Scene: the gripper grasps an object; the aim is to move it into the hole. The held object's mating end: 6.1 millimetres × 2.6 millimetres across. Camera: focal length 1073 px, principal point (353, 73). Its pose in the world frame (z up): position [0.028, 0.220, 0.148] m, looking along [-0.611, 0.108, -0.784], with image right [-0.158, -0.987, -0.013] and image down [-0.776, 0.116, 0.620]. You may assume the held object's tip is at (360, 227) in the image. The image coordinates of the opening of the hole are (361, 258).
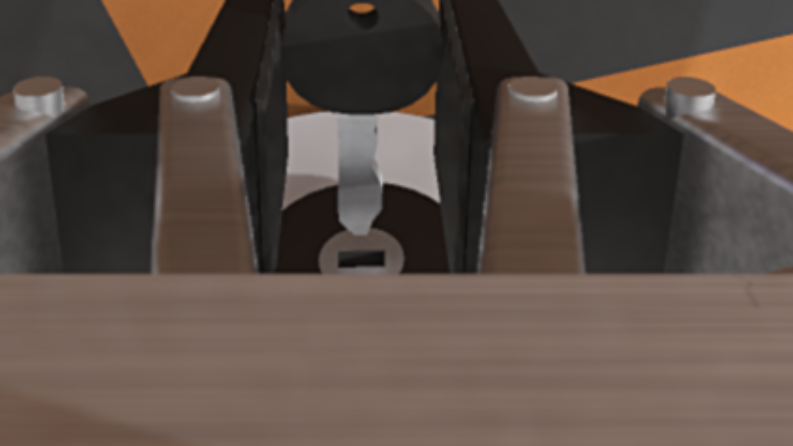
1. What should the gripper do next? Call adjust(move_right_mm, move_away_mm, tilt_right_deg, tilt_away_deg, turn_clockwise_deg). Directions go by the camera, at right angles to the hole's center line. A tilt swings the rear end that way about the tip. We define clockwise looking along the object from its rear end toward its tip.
adjust(-0.2, -2.7, -3, 2, 1)

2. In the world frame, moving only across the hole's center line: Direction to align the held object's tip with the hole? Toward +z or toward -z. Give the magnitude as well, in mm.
+z, 2.7 mm

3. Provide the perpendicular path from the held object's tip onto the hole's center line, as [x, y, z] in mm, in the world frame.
[0.0, 0.1, 2.7]

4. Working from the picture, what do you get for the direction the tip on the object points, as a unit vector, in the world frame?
[-0.99, 0.16, -0.04]

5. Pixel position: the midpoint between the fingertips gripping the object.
(361, 75)

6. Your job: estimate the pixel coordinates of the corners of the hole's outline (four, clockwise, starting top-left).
(337, 251), (385, 249), (385, 266), (337, 268)

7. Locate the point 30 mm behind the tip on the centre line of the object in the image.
(361, 66)

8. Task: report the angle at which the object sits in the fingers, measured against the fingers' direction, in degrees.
74 deg

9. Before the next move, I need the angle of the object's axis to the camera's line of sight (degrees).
41 deg

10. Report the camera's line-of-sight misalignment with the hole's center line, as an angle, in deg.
42 deg

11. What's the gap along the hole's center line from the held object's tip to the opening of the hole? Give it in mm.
3.6 mm

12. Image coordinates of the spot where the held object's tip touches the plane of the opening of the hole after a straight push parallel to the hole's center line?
(361, 245)

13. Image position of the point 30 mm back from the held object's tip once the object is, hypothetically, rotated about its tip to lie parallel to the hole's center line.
(347, 61)
